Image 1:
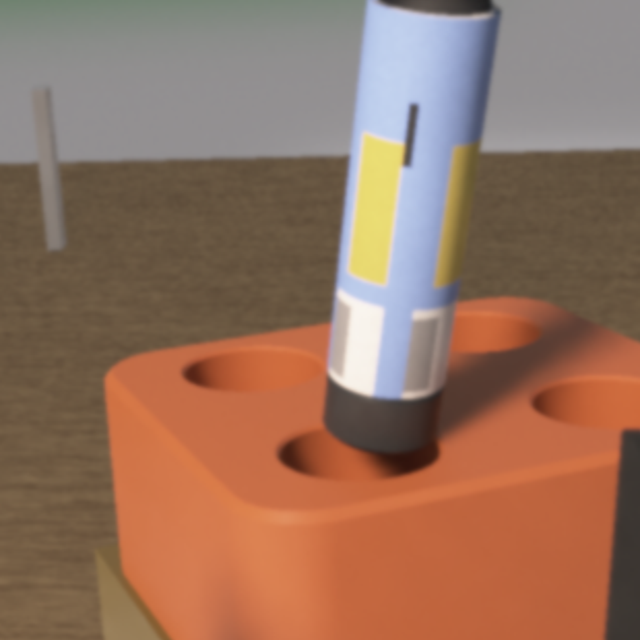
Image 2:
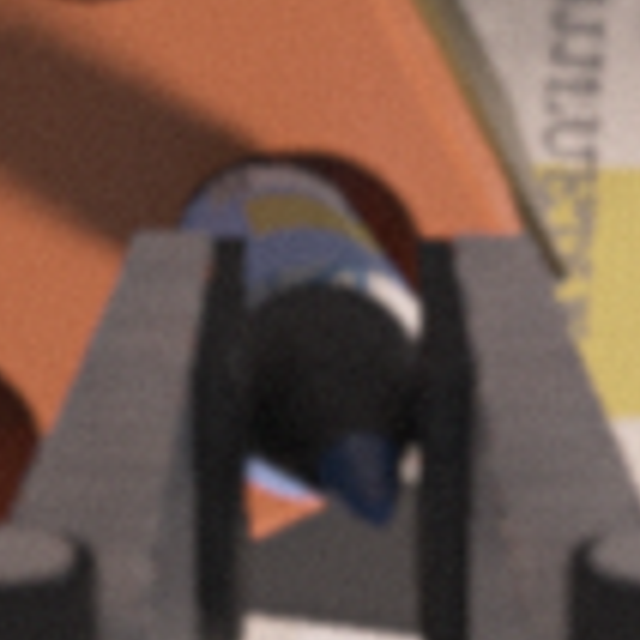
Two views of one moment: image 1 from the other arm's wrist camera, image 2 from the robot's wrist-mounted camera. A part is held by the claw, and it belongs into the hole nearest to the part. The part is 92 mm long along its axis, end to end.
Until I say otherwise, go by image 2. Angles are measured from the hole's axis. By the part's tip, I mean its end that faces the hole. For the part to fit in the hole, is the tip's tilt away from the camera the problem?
Yes

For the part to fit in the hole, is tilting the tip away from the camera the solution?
No

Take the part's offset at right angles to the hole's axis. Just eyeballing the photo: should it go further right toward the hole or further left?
It should go further right.

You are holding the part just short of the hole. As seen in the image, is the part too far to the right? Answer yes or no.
No

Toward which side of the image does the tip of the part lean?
Left

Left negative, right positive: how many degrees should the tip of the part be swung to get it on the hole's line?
5°

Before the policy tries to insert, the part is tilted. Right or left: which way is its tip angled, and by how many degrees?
Left, 5 degrees

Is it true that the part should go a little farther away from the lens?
Yes

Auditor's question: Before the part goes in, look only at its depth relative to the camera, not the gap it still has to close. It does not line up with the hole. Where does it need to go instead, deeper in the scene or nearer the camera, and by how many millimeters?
Deeper in the scene, 2 mm
